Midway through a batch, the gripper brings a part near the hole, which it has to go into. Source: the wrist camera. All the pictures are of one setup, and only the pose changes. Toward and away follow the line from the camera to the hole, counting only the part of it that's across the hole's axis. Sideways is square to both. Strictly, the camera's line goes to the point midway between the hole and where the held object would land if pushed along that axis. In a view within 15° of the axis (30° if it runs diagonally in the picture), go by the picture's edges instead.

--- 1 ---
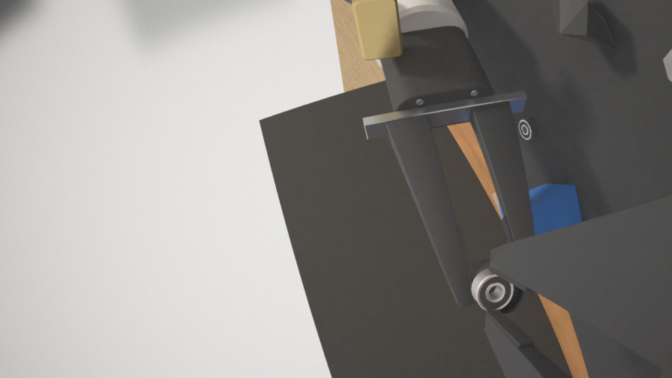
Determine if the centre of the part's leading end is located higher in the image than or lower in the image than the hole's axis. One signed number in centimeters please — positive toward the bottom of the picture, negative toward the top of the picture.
-0.6
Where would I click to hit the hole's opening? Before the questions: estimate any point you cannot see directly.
(507, 295)
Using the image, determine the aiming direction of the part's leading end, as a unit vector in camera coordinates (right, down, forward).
[0.09, -0.05, 0.99]

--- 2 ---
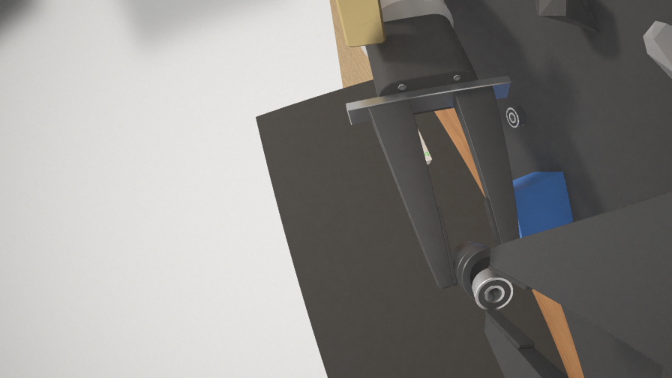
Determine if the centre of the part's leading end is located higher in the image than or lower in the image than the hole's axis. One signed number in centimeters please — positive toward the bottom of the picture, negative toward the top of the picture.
0.3
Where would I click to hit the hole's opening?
(488, 275)
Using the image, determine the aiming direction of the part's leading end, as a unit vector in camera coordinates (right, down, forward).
[0.18, -0.28, 0.94]

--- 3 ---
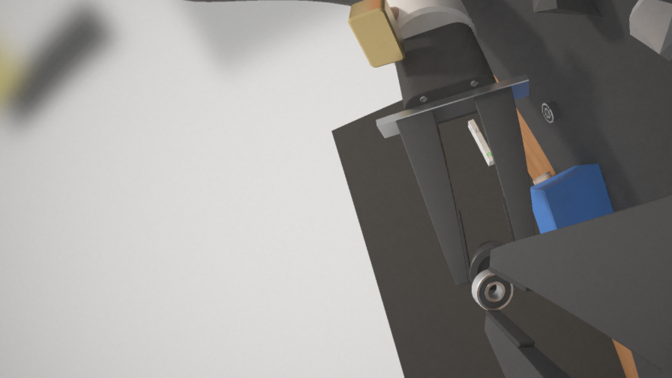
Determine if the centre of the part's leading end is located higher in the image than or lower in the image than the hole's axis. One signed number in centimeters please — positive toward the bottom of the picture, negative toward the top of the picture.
0.4
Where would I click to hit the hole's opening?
(495, 272)
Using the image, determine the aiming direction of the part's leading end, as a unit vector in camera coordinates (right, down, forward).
[0.13, 0.06, 0.99]

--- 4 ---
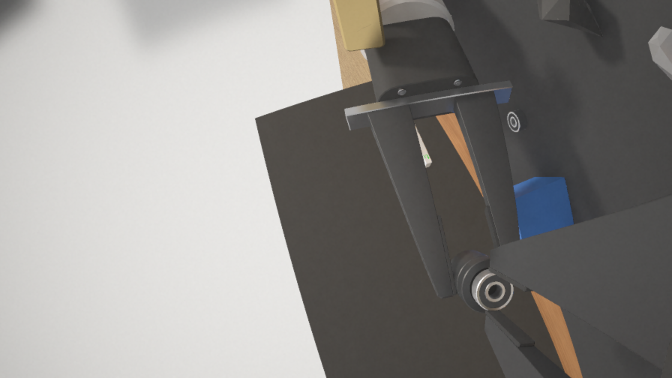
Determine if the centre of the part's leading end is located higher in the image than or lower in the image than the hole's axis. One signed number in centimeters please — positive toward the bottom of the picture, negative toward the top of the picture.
0.0
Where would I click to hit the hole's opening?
(488, 286)
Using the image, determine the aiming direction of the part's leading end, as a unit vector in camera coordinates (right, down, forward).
[0.13, 0.06, 0.99]

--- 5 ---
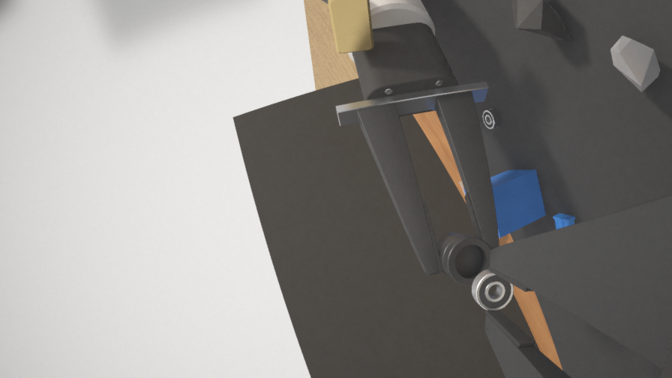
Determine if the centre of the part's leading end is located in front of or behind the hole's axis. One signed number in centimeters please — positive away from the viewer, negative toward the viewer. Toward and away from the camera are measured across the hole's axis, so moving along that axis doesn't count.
0.4
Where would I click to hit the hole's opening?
(471, 261)
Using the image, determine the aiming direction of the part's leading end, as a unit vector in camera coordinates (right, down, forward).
[0.13, 0.06, 0.99]

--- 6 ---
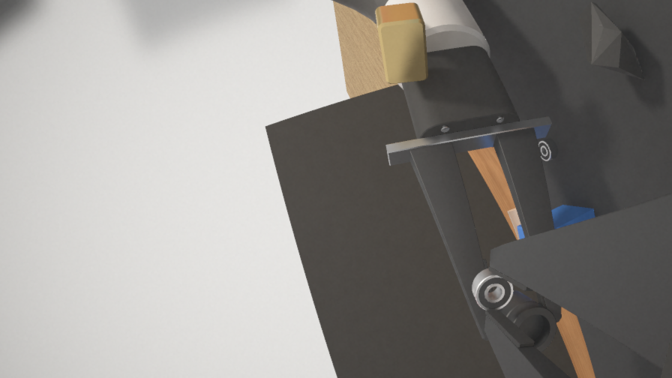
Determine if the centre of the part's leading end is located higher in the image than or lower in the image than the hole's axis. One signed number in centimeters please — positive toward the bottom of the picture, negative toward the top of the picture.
-2.3
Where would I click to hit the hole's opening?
(533, 332)
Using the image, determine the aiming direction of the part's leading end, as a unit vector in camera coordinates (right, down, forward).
[0.17, -0.13, 0.98]

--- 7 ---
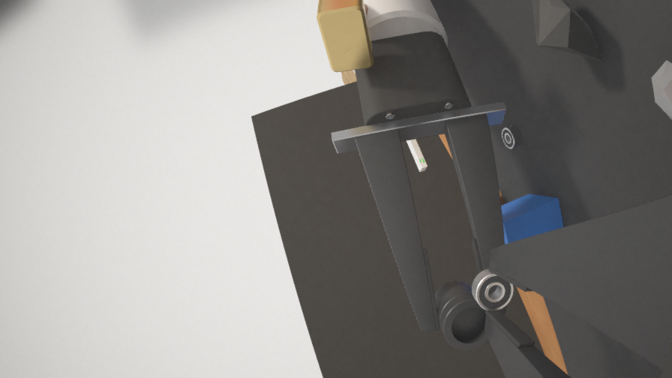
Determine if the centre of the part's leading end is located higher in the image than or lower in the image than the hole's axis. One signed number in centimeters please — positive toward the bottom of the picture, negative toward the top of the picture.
-1.8
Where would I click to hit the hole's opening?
(470, 325)
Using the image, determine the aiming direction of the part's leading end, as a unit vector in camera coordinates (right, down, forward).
[0.14, -0.01, 0.99]

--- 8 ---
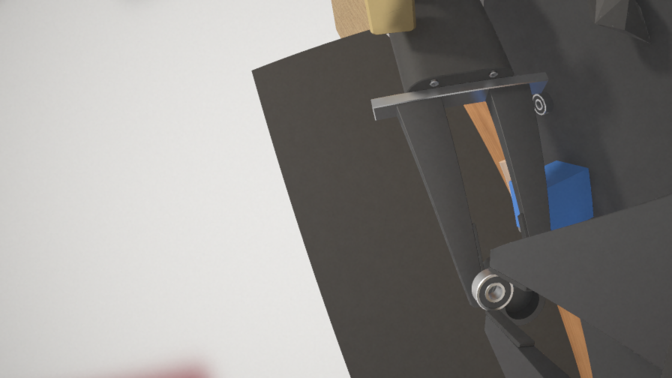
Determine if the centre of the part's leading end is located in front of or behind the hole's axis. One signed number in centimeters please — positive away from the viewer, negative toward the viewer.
-1.8
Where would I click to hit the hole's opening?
(522, 302)
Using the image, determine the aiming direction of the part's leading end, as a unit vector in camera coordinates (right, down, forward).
[0.12, -0.06, 0.99]
